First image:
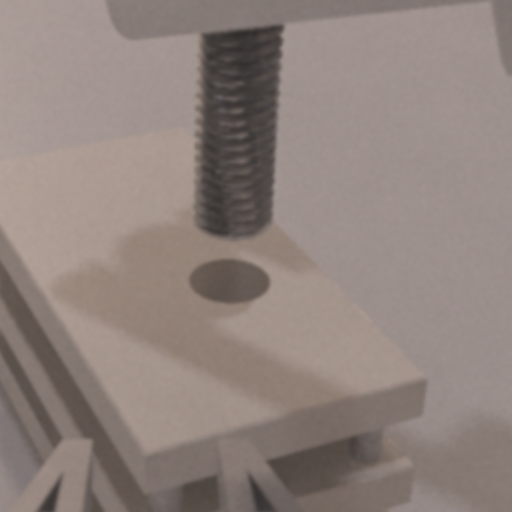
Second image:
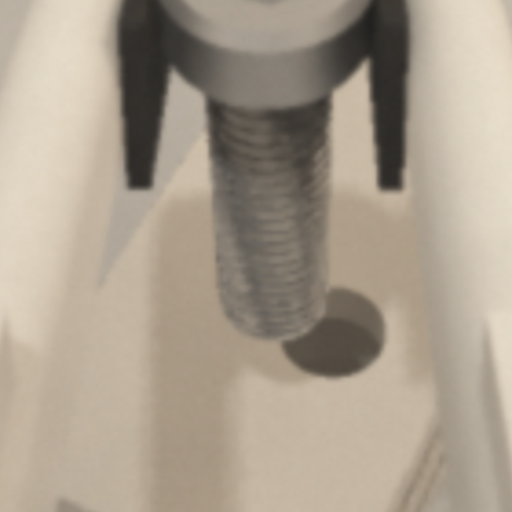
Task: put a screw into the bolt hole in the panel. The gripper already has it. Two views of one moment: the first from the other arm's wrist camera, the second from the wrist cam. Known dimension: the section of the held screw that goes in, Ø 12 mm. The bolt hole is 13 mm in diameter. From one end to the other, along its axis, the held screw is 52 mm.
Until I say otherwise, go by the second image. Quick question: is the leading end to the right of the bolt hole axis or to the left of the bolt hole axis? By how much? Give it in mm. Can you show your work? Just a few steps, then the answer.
Leading end at (273, 298), bolt hole at (332, 331)
Gap along the axis ≈ 16.0 mm
Pushed straight in, it lands at (275, 370)
Its miss has a component of 56.5 px to the left
Scale that way ≈ 8.45 px/mm
Offset = 56.5 / 8.45 = 6.7 mm
Final answer: Left, 6.7 mm
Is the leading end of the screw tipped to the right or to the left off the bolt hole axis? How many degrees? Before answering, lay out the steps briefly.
Leading end at (273, 298)
30 mm back along its center line: (269, 125)
If it were straight, that would be at (269, 125)
The difference has a component of 0.0 px to the left
At about 10.73 px/mm, that's 0.0 / 10.73 = 0.0 mm
Its top leans asin(0.0 / 30) = 0° that way
Final answer: 0°
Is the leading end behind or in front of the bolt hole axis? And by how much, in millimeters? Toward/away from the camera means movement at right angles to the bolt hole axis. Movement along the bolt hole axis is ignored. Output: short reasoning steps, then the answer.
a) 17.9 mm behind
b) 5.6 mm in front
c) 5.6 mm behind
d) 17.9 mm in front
The second image: leading end at (273, 298), bolt hole at (332, 331)
The first image: leading end at (232, 221), bolt hole at (229, 280)
Let g be the gap along the axis, d the offset away from the second image's camera, and s the offset to the right in the second image
s ≈ -6.7 mm
In the second image it looks 3.4 mm out along the axis: 0.52 g + 0.85 d + 0.03 s = 3.4
In the first image it looks 8.7 mm out along the axis: 0.84 g + 0.34 d + 0.43 s = 8.7
Solving: g = 16.0 mm, d = -5.6 mm
Final answer: b
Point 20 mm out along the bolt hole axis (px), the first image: (234, 170)
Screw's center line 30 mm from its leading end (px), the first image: (240, 31)
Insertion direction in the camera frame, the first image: [0.01, 0.83, 0.55]
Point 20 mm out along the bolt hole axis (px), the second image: (335, 237)
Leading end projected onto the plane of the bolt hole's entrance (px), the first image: (229, 311)
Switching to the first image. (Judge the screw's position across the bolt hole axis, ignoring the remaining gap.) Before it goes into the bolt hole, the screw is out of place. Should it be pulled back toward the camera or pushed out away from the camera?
Pushed out
